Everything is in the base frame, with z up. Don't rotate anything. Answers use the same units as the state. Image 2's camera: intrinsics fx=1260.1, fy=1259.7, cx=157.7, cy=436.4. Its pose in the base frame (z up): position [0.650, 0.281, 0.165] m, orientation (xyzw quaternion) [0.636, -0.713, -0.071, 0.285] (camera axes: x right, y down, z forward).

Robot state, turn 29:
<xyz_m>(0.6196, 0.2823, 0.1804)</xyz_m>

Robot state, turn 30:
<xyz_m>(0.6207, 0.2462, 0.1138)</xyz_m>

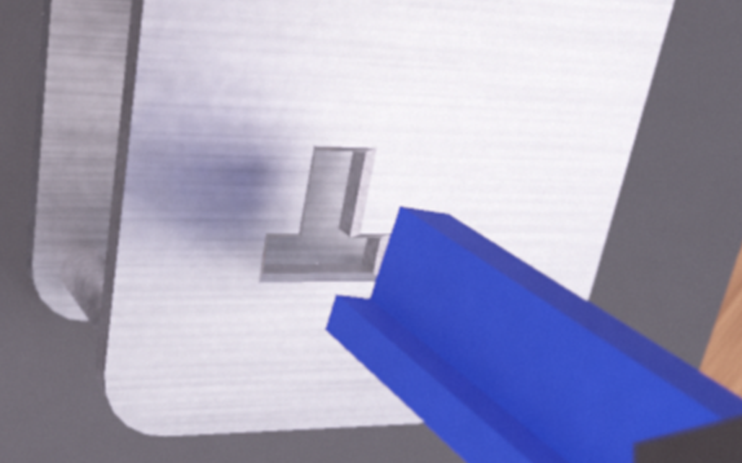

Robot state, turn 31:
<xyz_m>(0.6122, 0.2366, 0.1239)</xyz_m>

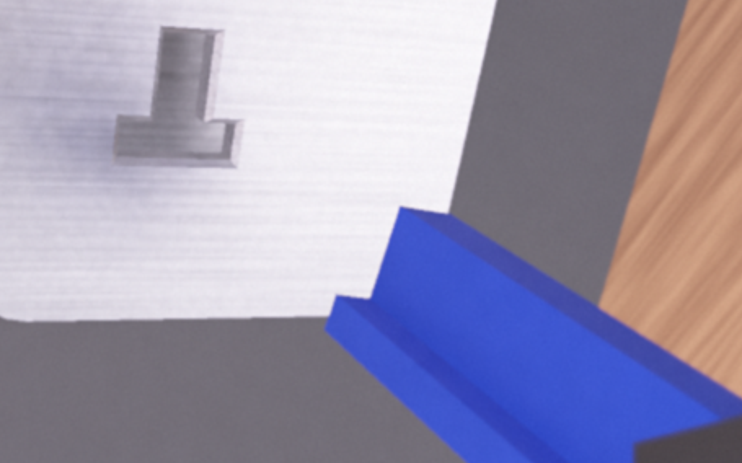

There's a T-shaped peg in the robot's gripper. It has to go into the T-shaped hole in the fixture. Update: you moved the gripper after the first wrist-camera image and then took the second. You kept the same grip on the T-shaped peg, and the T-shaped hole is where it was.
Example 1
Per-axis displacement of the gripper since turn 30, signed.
(-0.0085, -0.0096, 0.0101)
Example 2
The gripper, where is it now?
(0.6122, 0.2366, 0.1239)
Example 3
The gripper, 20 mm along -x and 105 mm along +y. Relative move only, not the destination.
(-0.0200, 0.1050, 0.0000)
